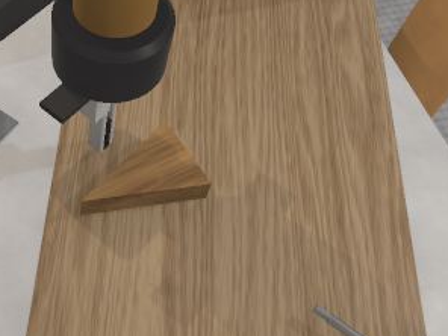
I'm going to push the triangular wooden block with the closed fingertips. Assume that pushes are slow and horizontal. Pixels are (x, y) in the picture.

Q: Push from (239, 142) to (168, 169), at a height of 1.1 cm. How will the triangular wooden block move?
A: It slides along with almost no turn.
